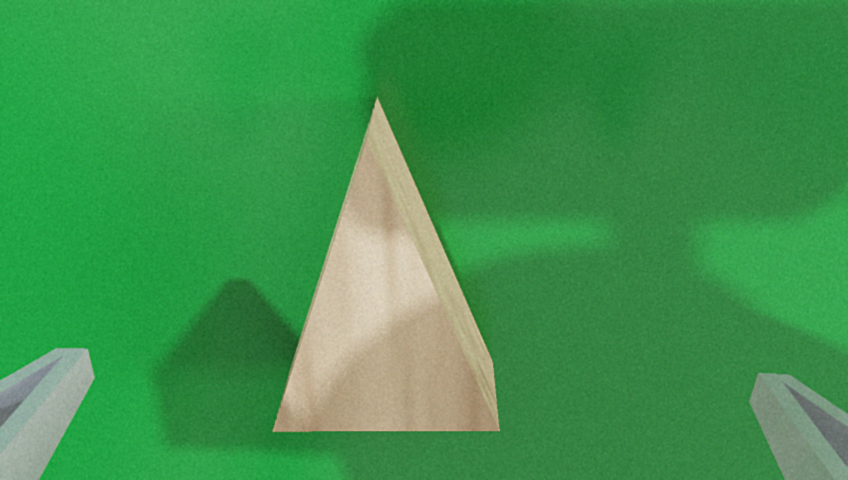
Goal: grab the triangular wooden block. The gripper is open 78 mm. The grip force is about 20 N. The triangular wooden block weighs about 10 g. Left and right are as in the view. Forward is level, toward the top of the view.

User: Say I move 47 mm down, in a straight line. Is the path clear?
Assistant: No
